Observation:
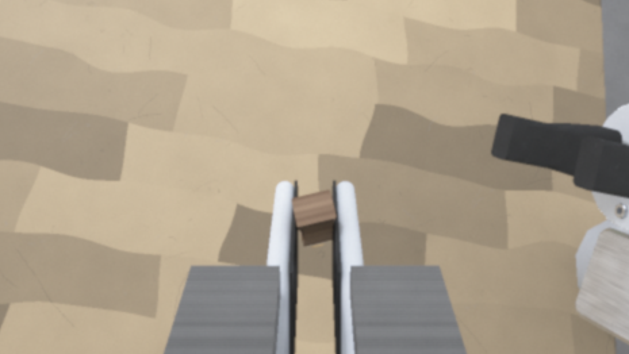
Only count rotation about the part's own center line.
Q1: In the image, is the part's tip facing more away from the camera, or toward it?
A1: Away

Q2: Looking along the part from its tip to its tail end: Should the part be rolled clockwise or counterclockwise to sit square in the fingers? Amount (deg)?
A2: 13 deg counterclockwise
